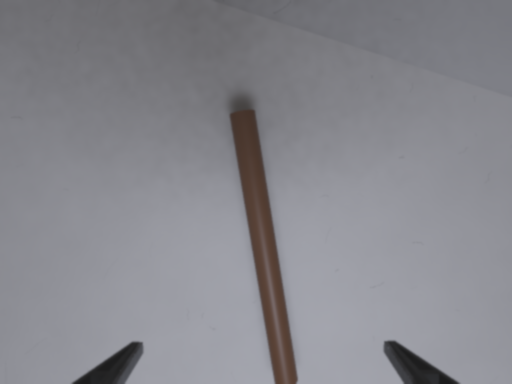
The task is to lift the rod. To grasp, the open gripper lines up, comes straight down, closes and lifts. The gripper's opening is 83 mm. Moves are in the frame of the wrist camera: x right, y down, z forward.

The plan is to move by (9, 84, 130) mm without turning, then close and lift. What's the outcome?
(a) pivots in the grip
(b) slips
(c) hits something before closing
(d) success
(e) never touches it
d

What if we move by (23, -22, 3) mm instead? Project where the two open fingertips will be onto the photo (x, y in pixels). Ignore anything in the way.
(210, 281) and (444, 280)

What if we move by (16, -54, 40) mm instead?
(209, 191) and (381, 189)
